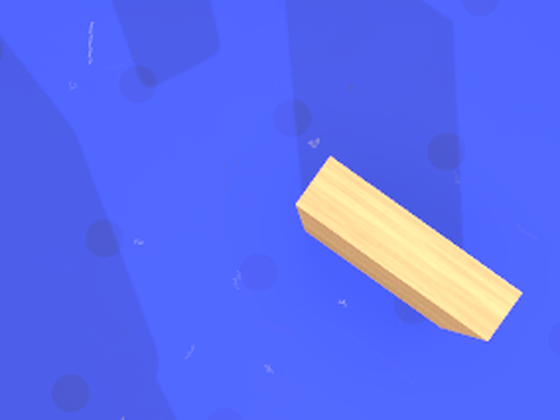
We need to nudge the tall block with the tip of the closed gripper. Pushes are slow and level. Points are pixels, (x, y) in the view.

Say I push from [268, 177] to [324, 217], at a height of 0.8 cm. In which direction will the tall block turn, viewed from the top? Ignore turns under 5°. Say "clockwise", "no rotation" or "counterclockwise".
no rotation
